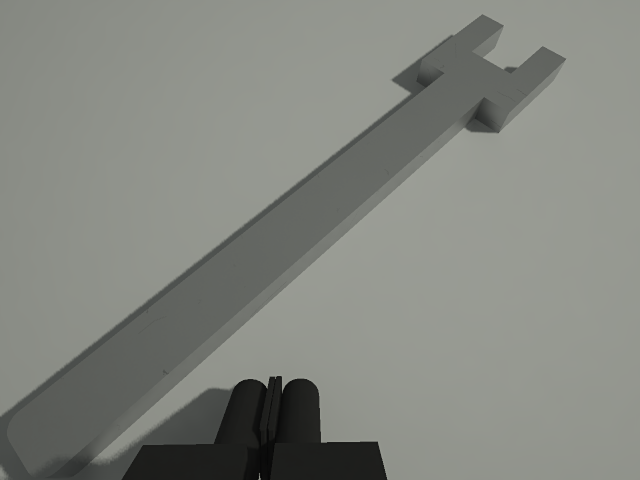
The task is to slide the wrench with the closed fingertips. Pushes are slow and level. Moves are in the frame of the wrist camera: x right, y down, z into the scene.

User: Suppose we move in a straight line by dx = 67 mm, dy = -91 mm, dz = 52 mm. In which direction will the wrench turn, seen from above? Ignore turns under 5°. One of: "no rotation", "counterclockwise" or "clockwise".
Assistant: no rotation
